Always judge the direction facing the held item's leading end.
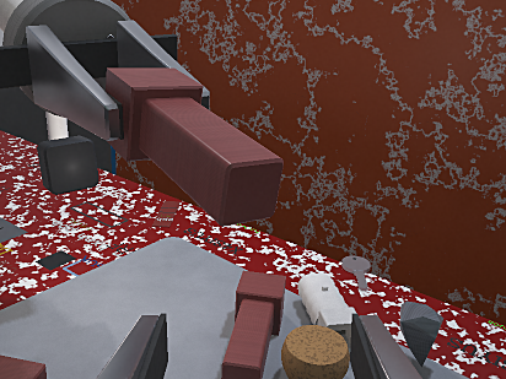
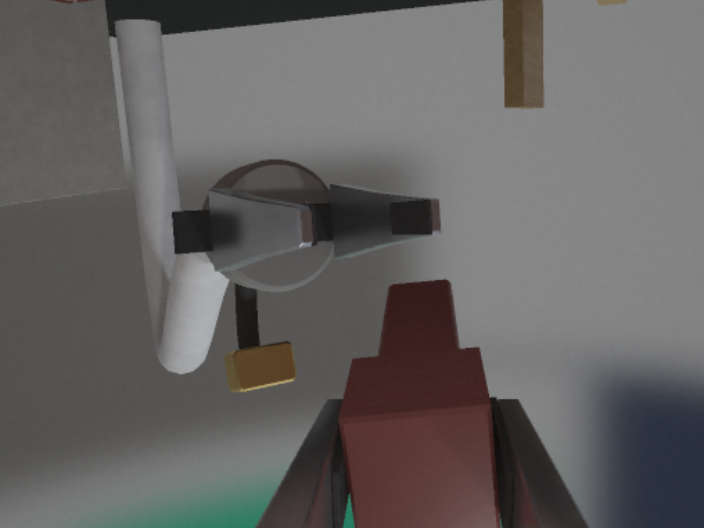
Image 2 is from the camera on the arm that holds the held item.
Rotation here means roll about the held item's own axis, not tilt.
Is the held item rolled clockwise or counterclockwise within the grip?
Clockwise
